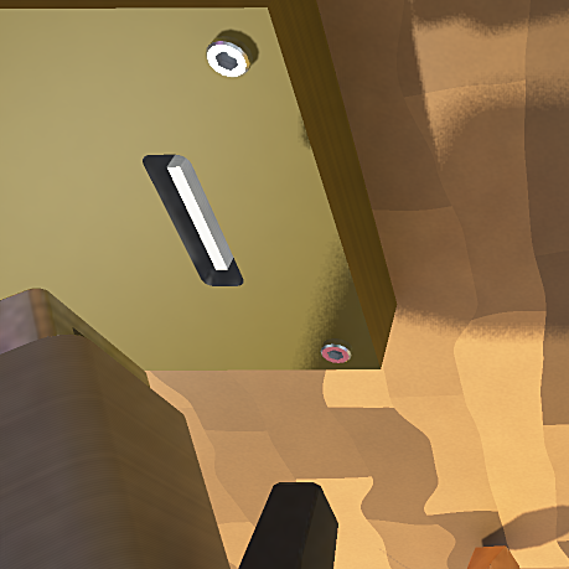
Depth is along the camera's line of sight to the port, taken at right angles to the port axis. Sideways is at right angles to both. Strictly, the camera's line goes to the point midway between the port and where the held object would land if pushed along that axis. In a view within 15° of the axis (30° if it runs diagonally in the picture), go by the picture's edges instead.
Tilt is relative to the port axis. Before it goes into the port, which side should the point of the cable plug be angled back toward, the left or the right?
It should be angled back toward the right.
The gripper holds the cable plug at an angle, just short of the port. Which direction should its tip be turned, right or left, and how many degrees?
Right, 34 degrees
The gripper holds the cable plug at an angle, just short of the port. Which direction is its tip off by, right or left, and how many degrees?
Left, 34 degrees
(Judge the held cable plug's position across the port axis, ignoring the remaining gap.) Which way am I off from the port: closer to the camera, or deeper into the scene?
Closer to the camera.
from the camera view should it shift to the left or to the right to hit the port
to the right
